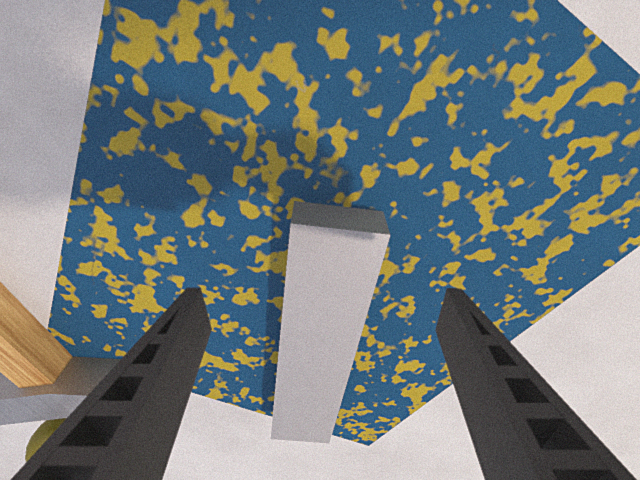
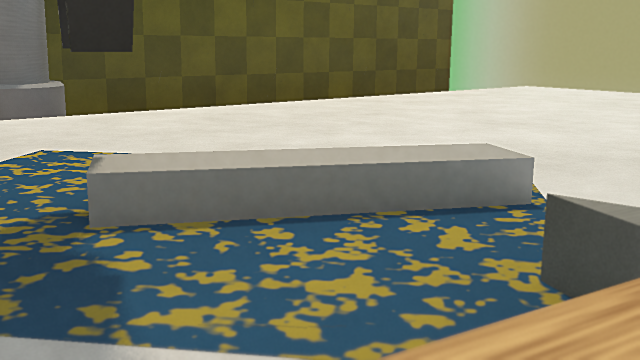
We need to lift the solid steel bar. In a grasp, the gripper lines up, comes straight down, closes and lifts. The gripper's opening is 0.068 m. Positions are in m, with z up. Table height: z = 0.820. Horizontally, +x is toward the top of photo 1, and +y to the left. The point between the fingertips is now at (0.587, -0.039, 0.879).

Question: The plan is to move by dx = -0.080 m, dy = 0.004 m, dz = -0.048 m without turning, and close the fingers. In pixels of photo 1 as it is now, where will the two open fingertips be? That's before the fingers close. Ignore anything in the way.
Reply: (251, 350) and (377, 350)

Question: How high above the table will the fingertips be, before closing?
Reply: 0.010 m

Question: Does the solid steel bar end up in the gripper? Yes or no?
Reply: Yes

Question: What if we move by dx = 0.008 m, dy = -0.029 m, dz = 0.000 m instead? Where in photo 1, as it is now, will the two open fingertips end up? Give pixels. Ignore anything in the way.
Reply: (306, 289) and (552, 290)
